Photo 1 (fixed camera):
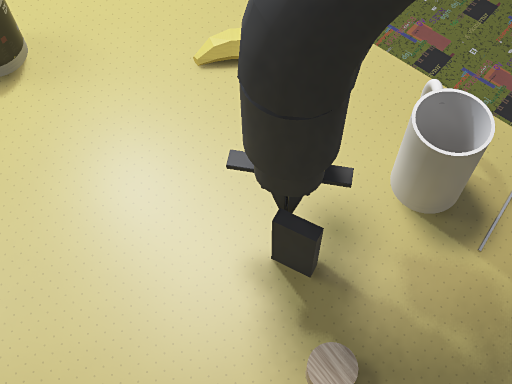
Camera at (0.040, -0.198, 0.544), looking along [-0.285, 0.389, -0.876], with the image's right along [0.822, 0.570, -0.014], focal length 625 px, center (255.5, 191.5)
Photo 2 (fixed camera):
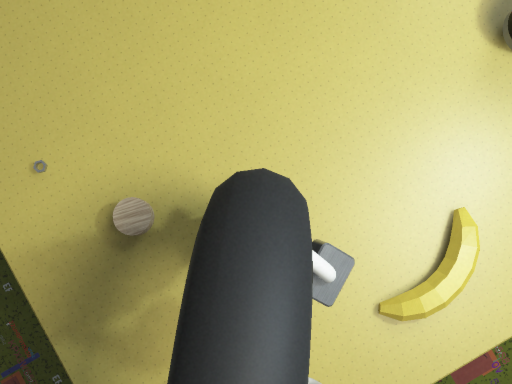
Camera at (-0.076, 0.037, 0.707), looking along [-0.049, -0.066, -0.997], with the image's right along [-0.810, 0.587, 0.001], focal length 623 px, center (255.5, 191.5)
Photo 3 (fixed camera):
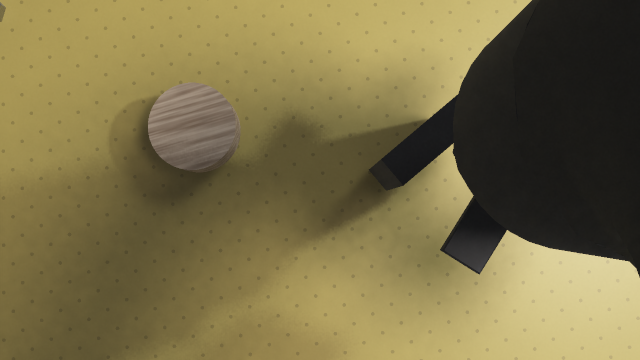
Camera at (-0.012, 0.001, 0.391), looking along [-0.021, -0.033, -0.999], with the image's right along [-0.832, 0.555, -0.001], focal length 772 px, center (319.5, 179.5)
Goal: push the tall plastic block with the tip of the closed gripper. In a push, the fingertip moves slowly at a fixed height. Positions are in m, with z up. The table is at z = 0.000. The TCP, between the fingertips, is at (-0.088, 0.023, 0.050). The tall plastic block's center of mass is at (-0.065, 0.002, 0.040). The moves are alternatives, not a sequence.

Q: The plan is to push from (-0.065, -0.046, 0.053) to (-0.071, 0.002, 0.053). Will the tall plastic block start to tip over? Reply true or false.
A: true

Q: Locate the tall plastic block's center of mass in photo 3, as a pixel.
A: (418, 148)

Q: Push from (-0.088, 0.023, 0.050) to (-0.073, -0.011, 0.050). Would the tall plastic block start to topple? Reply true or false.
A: true
